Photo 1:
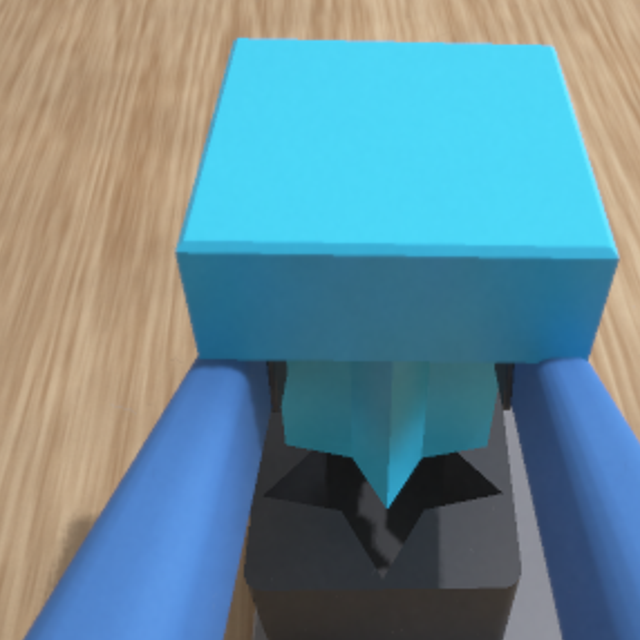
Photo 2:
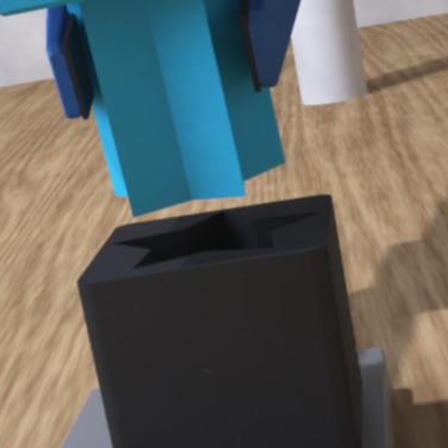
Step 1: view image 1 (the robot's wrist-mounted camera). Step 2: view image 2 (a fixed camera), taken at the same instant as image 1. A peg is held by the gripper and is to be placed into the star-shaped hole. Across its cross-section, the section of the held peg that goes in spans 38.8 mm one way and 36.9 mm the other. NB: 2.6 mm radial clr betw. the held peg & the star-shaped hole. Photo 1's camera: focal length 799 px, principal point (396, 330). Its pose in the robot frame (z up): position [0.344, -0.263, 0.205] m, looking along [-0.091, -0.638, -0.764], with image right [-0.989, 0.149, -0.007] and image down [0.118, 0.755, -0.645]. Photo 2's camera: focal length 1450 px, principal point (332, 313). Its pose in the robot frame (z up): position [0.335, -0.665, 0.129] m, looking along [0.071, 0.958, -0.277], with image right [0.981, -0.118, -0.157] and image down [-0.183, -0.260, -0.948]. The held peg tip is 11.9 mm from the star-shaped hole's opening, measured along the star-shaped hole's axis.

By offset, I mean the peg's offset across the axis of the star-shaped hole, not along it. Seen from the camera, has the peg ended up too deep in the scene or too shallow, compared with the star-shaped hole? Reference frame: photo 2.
Too shallow

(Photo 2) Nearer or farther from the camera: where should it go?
farther

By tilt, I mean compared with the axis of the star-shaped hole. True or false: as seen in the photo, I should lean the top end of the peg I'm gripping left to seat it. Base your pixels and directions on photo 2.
False

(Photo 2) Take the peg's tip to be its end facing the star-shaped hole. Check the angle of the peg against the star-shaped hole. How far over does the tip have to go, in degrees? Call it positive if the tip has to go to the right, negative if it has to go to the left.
-3°

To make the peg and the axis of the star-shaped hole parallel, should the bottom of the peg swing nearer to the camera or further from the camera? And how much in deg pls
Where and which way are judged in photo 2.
Nearer, 3°

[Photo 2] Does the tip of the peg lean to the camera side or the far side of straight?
It leans to the far side, by 3°.

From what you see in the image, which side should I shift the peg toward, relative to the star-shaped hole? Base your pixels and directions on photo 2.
The right
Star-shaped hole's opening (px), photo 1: (382, 460)
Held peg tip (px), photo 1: (386, 419)
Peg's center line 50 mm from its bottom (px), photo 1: (393, 221)
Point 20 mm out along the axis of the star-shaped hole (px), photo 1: (380, 406)
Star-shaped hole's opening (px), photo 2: (212, 235)
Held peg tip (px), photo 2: (197, 186)
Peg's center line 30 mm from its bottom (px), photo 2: (165, 51)
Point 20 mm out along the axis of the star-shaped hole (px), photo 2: (196, 147)
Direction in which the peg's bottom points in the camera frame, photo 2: [0.19, 0.92, 0.33]
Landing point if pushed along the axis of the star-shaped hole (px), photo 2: (207, 238)
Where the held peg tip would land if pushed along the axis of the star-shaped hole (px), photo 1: (387, 451)

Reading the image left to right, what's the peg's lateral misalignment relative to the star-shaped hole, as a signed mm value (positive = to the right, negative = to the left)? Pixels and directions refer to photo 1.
+1.1 mm

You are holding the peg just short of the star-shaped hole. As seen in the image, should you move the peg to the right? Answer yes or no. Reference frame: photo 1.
No

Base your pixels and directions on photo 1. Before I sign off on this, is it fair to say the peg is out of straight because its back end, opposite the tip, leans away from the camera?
Yes

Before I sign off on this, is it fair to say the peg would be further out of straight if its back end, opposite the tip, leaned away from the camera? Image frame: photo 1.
Yes
